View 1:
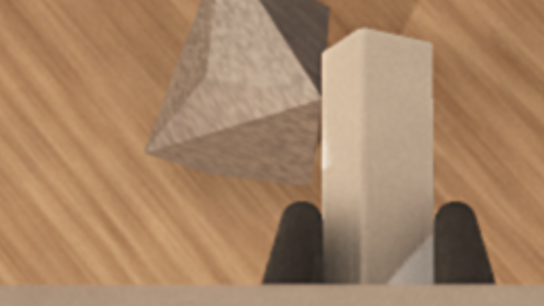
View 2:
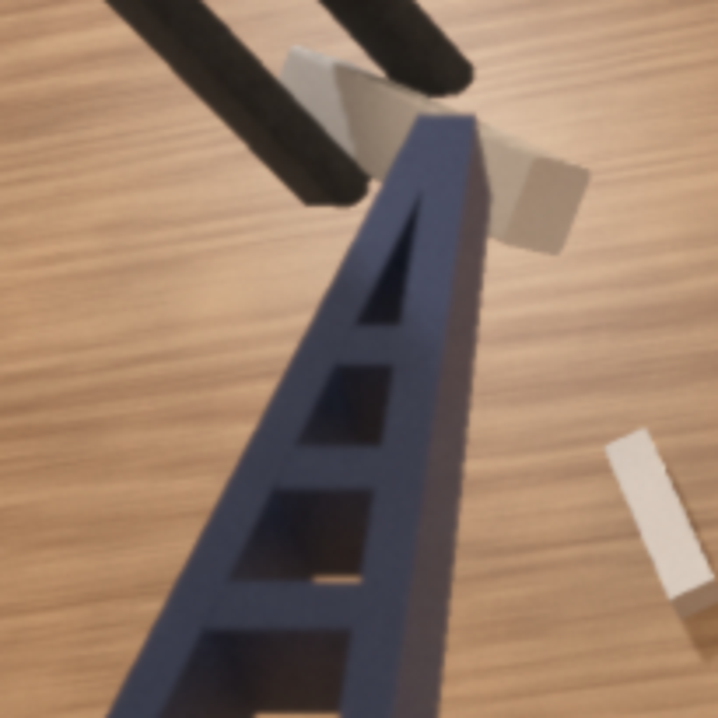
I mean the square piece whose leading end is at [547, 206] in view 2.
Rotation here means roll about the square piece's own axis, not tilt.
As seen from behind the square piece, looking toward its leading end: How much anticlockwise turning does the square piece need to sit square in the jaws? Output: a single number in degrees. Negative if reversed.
31

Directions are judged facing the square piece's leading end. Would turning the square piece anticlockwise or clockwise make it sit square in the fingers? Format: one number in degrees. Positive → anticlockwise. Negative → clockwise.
-31

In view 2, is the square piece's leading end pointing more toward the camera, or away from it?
Toward

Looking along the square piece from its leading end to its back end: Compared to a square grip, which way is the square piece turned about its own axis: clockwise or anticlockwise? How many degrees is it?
31 deg anticlockwise

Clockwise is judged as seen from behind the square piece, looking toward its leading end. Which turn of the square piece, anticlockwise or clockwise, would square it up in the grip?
Anticlockwise
